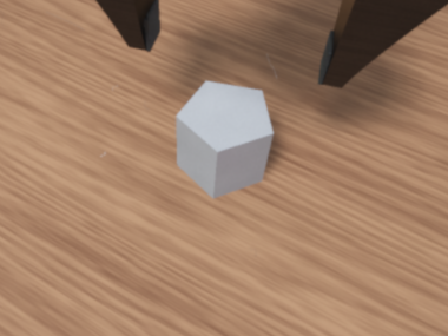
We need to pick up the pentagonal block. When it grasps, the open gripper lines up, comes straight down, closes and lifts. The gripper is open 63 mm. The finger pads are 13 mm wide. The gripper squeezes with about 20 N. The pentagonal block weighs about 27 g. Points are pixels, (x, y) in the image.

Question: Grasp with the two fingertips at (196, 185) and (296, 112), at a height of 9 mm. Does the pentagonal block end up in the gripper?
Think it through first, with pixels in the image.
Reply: Way in: clear.
The fingers overlap it by 22 mm from their tips.
Width at the pads: 35 mm
Once gripped, the pads press on it about 10° from head-on.
Weight: about 27 g
Center of mass: (224, 139), 7 mm horizontally from the middle of where it's gripped
The pads can hold that.
Answer: Yes
